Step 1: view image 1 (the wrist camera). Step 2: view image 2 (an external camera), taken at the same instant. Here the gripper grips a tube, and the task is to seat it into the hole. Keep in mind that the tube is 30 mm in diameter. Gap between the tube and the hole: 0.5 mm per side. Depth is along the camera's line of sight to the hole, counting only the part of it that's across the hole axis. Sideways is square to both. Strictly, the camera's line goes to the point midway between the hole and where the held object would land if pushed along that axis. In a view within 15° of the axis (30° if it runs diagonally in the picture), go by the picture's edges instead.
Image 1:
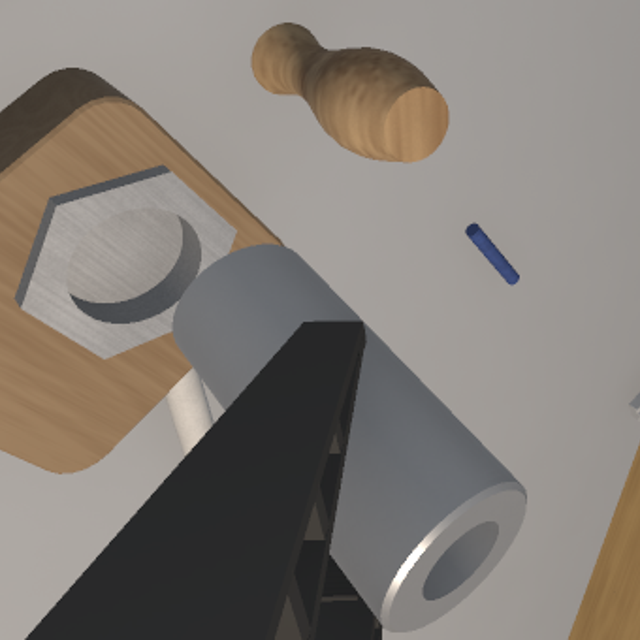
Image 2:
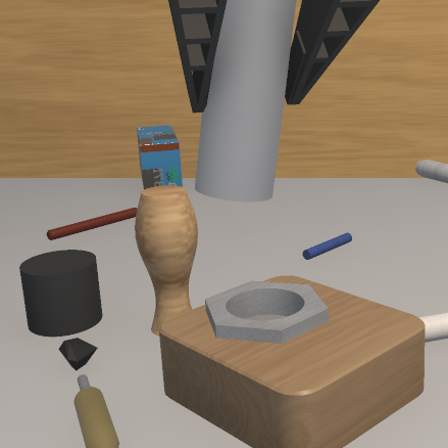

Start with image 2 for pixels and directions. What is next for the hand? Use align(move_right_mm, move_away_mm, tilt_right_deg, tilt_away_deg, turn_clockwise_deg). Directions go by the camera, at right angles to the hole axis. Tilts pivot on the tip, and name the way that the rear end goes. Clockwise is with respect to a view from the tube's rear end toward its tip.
align(9.9, -5.9, -9, -2, 0)

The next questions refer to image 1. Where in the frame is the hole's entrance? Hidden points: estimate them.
[137, 266]

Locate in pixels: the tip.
[244, 304]

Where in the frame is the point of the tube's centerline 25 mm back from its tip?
[305, 375]

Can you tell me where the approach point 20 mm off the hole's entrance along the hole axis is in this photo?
[170, 302]

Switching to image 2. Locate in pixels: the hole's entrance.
[265, 303]

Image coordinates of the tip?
[233, 191]

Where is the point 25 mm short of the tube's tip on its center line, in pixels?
[240, 127]

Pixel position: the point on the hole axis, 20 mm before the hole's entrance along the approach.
[262, 255]

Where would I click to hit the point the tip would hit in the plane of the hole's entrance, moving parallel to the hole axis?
[240, 299]

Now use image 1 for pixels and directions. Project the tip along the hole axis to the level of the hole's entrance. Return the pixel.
[162, 226]
